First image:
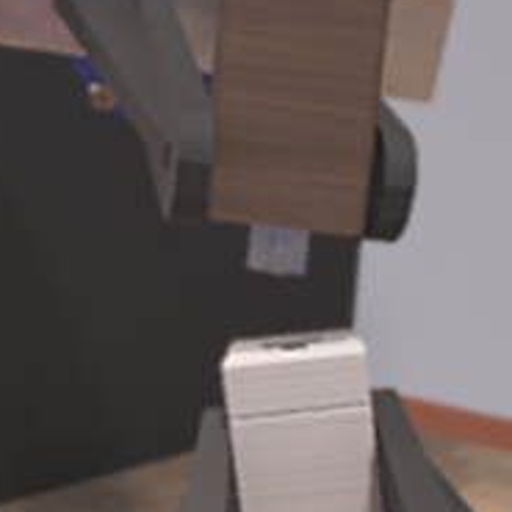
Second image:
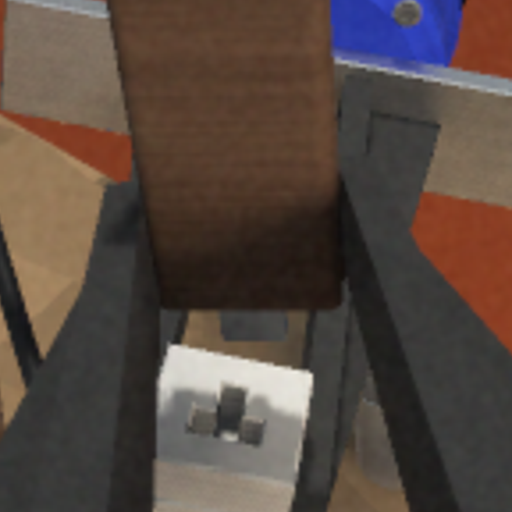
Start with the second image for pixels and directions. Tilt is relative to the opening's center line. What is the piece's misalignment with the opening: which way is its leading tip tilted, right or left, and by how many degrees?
Right, 12.6 degrees
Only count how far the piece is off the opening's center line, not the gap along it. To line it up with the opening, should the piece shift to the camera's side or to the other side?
the camera's side
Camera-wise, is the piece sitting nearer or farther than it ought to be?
farther
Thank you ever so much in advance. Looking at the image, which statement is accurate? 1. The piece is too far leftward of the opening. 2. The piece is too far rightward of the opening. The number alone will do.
2
